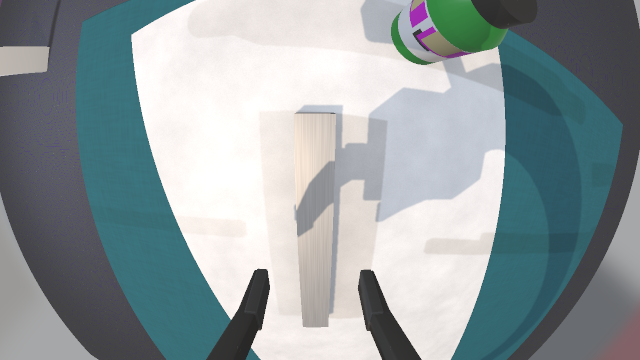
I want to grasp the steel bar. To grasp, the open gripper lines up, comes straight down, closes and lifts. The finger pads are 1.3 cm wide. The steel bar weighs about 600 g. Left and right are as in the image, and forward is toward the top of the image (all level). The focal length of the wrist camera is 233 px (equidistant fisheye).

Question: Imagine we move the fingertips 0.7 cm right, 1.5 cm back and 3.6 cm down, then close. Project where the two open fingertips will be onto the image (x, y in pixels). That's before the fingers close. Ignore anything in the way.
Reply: (288, 260) and (358, 260)

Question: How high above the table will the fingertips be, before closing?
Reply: 1.9 cm

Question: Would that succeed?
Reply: No.
